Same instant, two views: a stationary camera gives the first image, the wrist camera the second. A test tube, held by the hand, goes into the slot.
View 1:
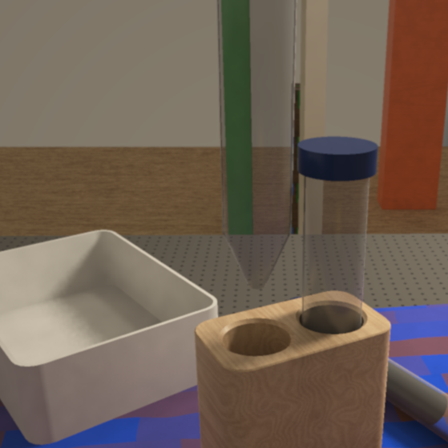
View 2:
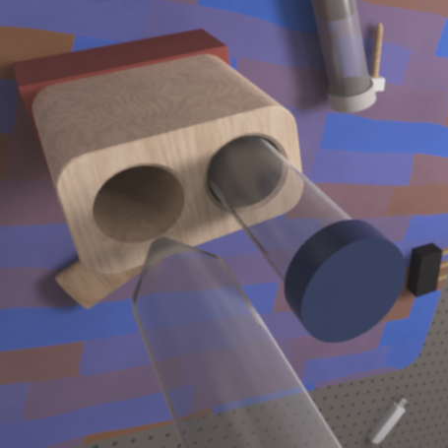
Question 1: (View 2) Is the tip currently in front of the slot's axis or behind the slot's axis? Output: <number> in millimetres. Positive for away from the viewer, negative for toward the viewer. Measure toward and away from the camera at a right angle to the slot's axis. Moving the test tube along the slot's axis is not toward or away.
+1
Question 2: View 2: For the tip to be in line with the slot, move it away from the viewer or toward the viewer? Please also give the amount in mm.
Toward, 1 mm
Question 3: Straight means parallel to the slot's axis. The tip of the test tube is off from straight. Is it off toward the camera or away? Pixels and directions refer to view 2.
toward
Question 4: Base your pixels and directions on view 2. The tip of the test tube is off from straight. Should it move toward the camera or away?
away
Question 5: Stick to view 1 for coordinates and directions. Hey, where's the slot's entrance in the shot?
(256, 336)
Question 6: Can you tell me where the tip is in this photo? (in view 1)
(256, 285)
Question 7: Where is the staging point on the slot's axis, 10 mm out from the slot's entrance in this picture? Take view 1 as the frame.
(256, 314)
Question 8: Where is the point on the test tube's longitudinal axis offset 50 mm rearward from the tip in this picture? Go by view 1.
(256, 164)
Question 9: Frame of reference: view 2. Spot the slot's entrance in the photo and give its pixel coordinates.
(141, 207)
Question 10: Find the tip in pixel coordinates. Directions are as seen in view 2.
(161, 246)
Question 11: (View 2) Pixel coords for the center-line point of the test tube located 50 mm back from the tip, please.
(216, 358)
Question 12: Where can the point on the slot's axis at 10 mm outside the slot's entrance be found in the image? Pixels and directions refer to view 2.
(149, 221)
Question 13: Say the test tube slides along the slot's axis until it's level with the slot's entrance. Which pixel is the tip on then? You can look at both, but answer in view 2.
(142, 210)
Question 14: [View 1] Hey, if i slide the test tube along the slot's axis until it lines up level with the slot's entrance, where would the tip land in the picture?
(257, 337)
